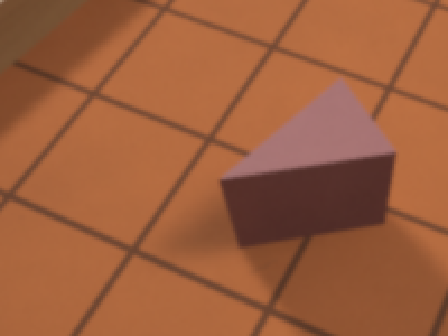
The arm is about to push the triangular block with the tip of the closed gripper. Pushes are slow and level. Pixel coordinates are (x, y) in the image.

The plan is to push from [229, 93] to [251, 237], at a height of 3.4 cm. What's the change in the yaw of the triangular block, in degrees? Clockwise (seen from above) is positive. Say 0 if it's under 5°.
-36

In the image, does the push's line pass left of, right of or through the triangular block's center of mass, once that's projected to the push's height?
Left of it

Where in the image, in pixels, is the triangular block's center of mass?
[321, 175]

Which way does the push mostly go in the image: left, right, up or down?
down
